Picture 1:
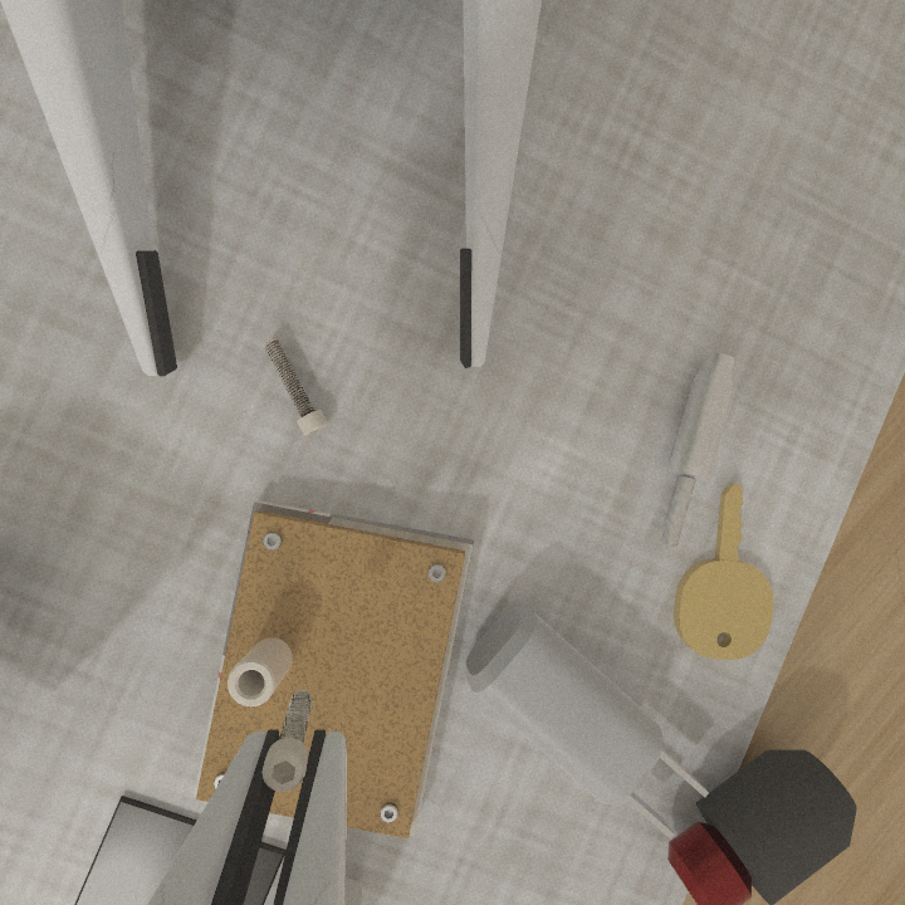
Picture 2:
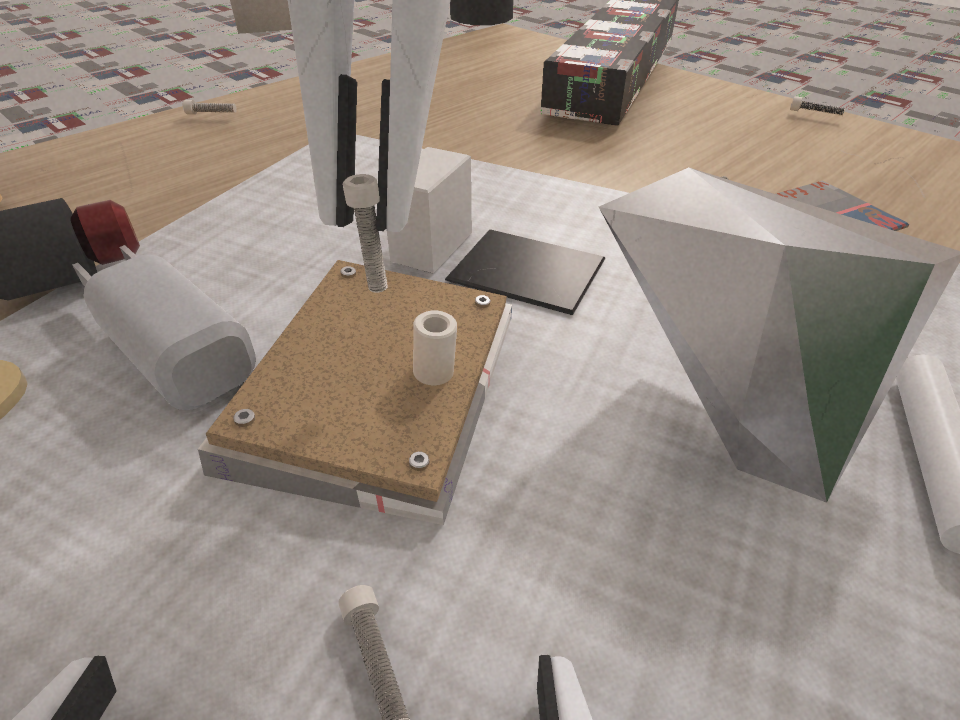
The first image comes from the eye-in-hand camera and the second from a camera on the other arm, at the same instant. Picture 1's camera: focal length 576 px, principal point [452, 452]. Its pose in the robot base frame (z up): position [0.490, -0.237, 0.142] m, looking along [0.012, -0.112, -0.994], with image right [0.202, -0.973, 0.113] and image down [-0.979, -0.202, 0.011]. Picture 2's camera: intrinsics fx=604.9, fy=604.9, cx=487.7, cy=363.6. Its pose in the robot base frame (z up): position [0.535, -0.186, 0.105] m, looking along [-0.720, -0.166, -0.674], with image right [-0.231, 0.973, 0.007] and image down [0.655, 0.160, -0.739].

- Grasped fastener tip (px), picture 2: [378, 287]
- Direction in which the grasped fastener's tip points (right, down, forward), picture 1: [-0.15, -0.04, 0.99]
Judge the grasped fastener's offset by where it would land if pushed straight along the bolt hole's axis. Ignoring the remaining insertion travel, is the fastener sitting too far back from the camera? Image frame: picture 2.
Yes.
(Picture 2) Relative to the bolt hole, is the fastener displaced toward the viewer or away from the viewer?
Away from the viewer
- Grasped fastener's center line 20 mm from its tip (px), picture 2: [362, 196]
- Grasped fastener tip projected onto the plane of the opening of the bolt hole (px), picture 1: [311, 682]
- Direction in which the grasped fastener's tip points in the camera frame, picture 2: [0.03, 0.76, 0.66]
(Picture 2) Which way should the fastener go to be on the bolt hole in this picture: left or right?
right
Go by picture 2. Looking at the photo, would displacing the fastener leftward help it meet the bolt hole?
No
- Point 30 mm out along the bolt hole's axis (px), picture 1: [184, 764]
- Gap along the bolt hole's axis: 0.0081 m
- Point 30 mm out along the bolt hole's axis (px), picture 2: [441, 195]
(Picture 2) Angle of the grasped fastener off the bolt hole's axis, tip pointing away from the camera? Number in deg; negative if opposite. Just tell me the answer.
-3
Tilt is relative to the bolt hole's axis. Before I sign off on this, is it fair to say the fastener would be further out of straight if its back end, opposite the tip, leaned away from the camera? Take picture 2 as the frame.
Yes
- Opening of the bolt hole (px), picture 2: [435, 323]
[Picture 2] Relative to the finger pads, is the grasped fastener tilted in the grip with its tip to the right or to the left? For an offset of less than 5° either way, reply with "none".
Right
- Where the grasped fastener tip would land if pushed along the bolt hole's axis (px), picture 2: [379, 318]
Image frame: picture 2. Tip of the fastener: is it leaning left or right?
Right.
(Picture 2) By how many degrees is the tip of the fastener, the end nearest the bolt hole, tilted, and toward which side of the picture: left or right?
7° to the right
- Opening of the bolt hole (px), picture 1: [250, 683]
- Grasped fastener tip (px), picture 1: [301, 699]
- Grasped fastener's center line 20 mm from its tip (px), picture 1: [286, 760]
